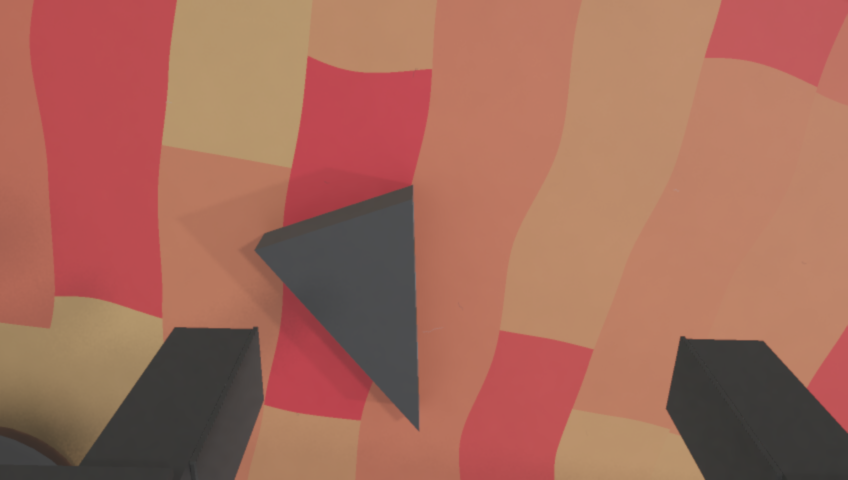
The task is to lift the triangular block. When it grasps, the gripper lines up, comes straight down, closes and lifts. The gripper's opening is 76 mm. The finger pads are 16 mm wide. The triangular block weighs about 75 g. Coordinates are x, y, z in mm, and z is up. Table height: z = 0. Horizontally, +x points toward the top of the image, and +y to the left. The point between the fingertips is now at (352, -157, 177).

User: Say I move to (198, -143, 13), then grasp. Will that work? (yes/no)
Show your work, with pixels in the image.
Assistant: Open fingertips: (335, 442) and (485, 445)
Their height above the table: 13 mm
Way in: clear.
Between the pads: nothing. They close 5 mm to the side of it.
Answer: no
